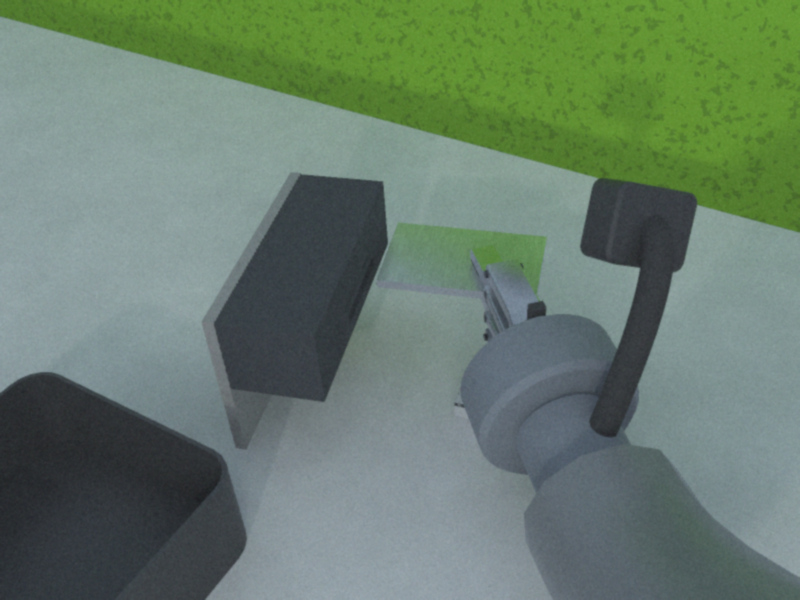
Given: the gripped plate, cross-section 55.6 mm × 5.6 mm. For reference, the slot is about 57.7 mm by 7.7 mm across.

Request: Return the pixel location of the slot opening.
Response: (362, 287)

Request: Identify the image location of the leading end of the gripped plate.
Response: (387, 253)

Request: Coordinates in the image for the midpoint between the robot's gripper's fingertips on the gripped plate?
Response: (482, 261)

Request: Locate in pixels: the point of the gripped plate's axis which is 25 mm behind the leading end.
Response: (428, 257)

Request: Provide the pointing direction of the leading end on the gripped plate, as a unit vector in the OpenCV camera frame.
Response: [-0.97, -0.11, 0.21]

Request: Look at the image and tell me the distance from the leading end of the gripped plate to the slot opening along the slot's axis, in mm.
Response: 7.2

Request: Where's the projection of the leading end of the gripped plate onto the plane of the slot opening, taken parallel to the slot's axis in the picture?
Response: (376, 252)

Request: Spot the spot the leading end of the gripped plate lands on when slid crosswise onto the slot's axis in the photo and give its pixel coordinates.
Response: (374, 289)

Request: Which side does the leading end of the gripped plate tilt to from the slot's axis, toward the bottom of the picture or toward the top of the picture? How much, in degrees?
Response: 0 degrees

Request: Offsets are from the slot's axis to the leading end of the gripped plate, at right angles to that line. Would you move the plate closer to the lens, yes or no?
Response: Yes

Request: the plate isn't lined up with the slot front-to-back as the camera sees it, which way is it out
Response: back, away from the camera

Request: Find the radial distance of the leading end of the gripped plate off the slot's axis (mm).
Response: 33.1
